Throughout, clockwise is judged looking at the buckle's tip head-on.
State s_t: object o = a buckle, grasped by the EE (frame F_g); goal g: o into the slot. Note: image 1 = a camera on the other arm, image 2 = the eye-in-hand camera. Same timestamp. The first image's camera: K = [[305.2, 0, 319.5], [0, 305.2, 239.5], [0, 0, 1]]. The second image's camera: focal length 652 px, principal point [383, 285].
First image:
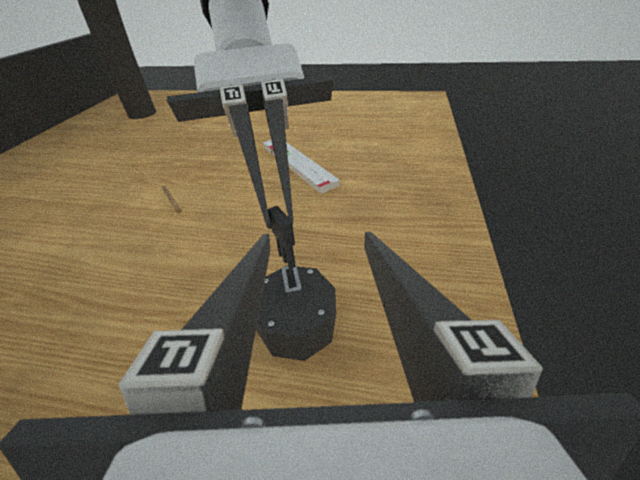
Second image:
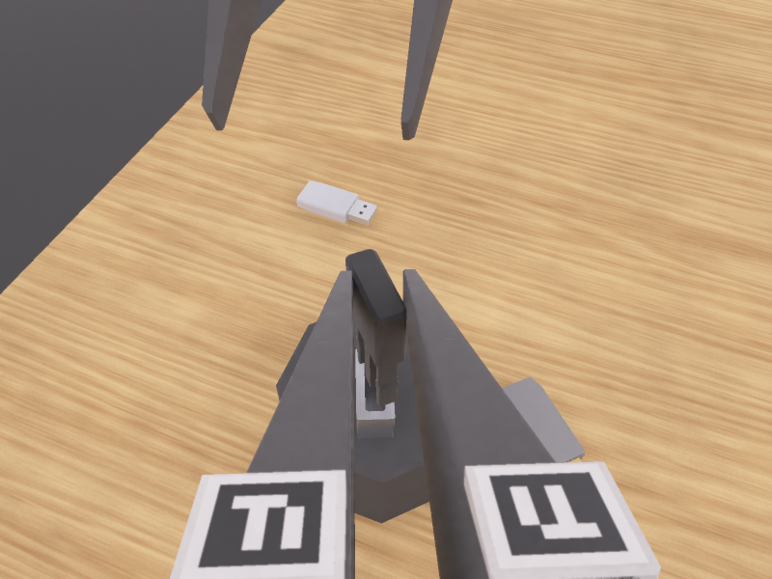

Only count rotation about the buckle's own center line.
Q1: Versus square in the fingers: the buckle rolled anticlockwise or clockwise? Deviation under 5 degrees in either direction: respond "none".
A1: Clockwise
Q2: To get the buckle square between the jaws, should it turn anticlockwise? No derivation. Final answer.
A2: Yes
